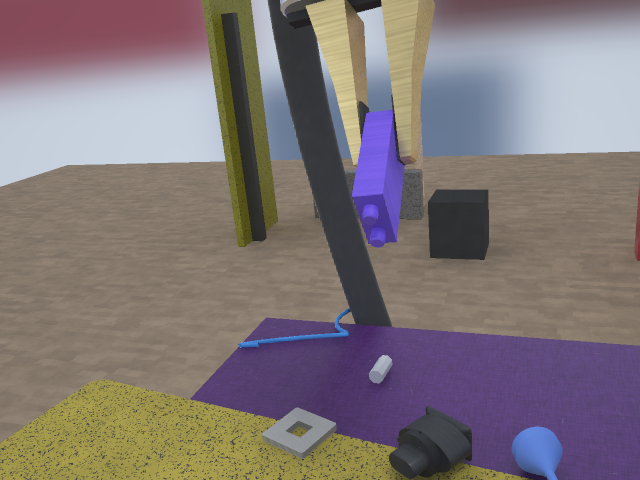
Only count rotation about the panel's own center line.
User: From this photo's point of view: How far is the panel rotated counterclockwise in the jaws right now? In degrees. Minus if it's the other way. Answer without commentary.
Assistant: -4
